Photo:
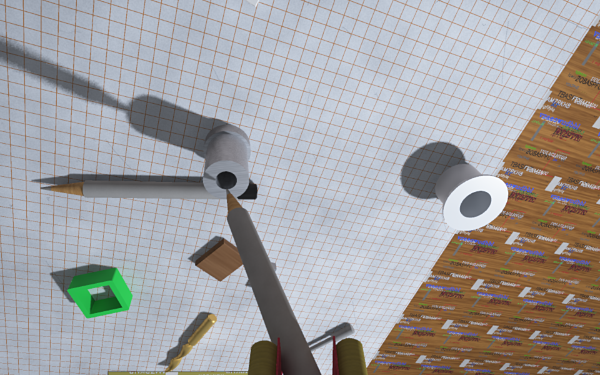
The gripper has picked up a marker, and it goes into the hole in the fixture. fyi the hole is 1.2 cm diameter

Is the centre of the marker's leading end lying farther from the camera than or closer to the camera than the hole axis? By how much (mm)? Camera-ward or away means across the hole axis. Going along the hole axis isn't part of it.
2 mm farther

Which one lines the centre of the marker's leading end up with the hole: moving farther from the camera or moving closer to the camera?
Closer

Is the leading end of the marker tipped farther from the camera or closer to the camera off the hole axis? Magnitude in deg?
2° farther

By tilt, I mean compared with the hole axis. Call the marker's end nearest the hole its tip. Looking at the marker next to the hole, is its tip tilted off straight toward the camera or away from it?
Its tip is tilted off away from the camera.

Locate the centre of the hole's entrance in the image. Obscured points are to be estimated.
(226, 180)

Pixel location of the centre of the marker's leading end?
(226, 189)

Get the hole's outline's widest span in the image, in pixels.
21

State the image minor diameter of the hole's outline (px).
18

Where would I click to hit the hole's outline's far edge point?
(225, 189)

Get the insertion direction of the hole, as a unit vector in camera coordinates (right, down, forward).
[-0.14, -0.53, 0.83]

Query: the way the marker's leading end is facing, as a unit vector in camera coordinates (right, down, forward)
[-0.35, -0.50, 0.79]

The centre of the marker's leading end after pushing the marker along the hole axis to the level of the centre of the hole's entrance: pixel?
(227, 183)
